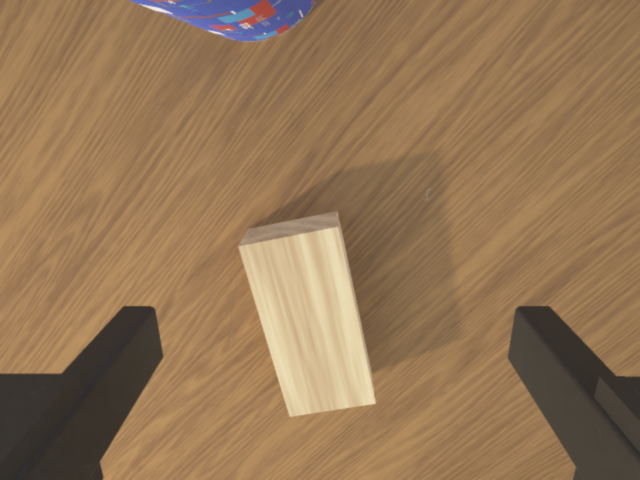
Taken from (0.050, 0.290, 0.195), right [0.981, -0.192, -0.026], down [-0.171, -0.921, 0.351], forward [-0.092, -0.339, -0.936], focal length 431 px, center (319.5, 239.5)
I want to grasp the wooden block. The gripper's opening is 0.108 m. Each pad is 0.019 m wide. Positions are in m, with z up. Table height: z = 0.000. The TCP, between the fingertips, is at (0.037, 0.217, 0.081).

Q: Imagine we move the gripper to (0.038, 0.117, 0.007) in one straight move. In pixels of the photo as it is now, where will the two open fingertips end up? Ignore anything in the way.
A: (270, 414) and (468, 415)

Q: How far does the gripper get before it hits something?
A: All the way

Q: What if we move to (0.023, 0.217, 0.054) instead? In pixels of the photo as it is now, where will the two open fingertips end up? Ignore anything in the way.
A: (150, 298) and (442, 298)

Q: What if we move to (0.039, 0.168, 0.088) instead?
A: (204, 467) and (530, 471)

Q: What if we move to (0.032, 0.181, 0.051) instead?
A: (205, 370) and (473, 371)

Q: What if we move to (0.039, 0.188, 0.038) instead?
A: (223, 336) and (479, 336)

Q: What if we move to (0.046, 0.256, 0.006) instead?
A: (214, 162) and (460, 159)

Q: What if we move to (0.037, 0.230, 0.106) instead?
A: (106, 344) and (548, 345)

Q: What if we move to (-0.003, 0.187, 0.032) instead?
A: (138, 343) and (378, 344)
